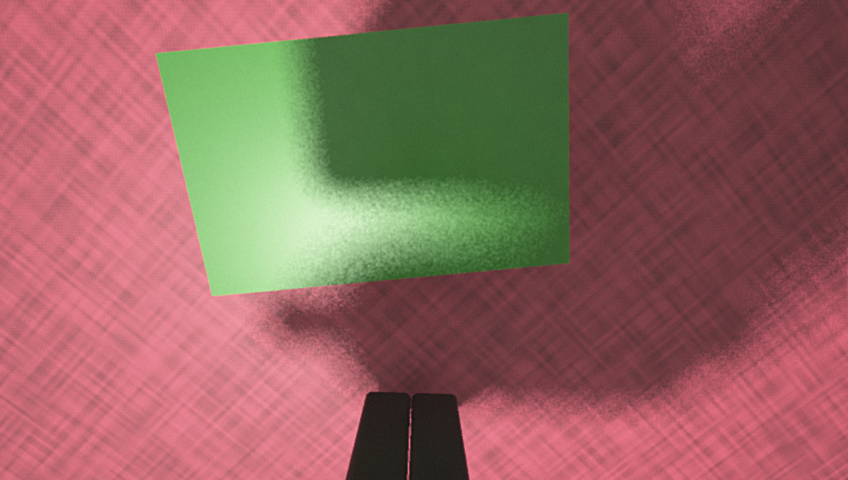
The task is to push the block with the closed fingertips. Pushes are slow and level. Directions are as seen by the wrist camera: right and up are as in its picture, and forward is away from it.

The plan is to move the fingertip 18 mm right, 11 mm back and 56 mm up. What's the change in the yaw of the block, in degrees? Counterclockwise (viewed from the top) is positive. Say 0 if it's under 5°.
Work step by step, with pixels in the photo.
The push goes from [410, 415] to [501, 161].
In the photo, it goes mostly up.
The center of mass is at [383, 166].
The push's line passes right of the center of mass.
Pushing up, right of the center of mass, turns it counterclockwise.
Answer: 35

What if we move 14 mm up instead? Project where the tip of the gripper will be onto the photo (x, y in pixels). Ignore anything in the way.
[410, 353]
